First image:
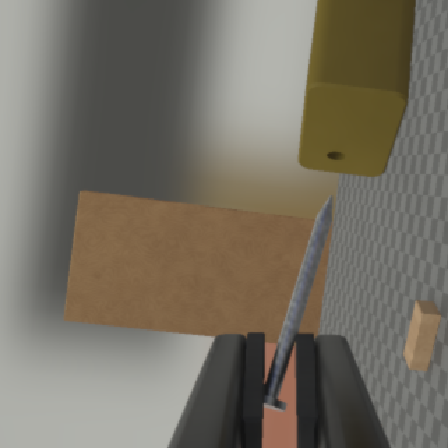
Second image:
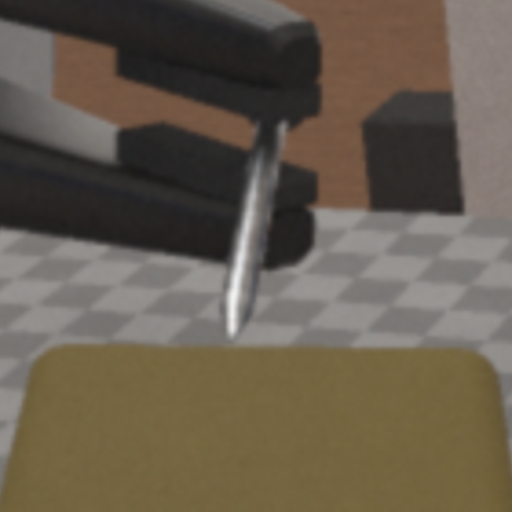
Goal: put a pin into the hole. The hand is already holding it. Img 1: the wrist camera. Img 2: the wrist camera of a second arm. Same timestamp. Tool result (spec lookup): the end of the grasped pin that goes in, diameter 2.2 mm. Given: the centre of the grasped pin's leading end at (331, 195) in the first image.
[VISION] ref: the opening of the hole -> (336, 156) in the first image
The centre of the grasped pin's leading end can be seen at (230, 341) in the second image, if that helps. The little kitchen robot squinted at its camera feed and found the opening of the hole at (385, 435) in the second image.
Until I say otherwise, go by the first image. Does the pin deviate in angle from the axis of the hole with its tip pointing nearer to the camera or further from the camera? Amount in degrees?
Nearer, 4 degrees

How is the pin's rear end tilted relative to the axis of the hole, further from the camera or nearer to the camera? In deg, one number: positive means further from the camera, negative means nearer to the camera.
+4

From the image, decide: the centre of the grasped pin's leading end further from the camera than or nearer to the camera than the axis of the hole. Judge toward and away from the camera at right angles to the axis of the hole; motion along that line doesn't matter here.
Nearer

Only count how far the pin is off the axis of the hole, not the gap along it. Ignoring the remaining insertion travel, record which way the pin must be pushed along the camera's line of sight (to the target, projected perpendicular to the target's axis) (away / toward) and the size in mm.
Away, 9.1 mm

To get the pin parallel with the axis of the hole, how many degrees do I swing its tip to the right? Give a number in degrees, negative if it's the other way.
-10
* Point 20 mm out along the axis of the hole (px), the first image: (322, 280)
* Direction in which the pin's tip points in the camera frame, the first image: [0.30, -0.90, 0.31]
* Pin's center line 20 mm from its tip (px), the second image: (263, 167)
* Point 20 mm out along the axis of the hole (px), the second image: (375, 284)
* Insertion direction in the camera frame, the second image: [-0.02, 0.40, -0.92]
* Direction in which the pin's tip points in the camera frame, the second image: [-0.10, 0.55, -0.83]
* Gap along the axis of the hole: 10.7 mm
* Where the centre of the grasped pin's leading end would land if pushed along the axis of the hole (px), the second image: (224, 427)
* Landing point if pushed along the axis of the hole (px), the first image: (339, 127)

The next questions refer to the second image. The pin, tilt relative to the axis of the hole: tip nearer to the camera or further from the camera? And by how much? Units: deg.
Further, 10 degrees

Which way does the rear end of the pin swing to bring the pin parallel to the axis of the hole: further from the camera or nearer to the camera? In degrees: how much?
Further, 10 degrees
